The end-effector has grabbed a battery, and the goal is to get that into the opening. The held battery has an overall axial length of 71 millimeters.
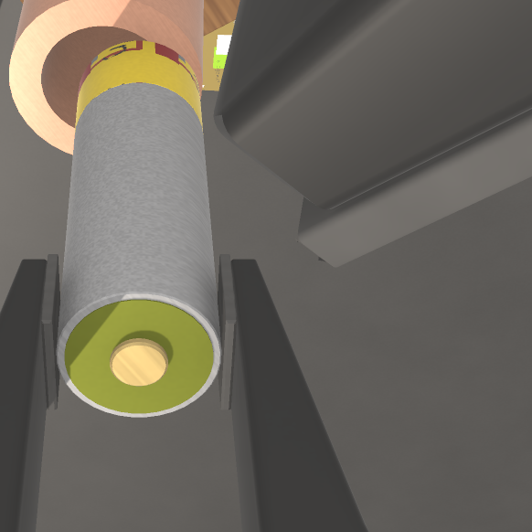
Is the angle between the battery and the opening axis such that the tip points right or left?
Left
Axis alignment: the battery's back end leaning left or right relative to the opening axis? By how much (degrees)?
2 degrees right
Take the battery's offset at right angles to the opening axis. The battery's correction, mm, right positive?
-6.0 mm
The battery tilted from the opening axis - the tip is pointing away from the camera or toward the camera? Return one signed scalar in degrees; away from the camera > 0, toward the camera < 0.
6
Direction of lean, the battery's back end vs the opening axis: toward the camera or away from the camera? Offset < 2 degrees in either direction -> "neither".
Toward
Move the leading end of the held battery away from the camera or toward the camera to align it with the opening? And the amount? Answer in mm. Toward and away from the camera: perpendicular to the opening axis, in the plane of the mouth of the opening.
1.0 mm toward
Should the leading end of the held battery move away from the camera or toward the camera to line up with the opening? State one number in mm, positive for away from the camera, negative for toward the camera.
-1.0
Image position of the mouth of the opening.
[105, 83]
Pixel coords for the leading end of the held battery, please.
[138, 95]
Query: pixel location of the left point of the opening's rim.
[41, 76]
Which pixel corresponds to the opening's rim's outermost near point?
[110, 26]
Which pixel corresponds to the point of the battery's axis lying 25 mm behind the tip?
[138, 171]
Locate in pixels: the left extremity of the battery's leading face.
[78, 90]
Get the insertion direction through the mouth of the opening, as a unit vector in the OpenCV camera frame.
[0.05, -0.70, 0.71]
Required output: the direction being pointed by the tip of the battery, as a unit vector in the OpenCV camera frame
[0.00, -0.63, 0.78]
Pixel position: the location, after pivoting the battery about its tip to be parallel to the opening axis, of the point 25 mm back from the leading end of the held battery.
[131, 185]
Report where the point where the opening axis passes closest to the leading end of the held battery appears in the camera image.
[105, 87]
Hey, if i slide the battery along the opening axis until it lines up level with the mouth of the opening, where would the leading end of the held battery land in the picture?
[139, 91]
